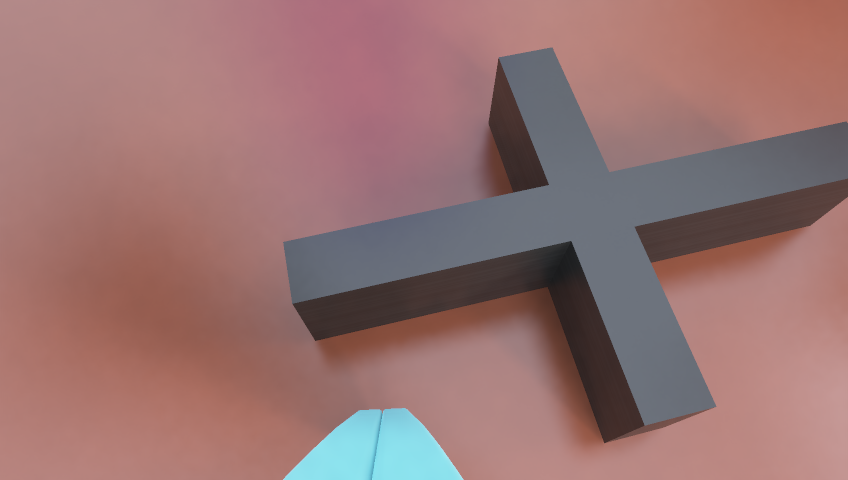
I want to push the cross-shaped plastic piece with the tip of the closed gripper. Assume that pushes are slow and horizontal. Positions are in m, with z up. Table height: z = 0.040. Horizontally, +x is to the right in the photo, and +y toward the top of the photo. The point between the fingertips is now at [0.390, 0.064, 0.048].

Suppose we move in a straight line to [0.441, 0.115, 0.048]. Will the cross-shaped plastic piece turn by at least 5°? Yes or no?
No
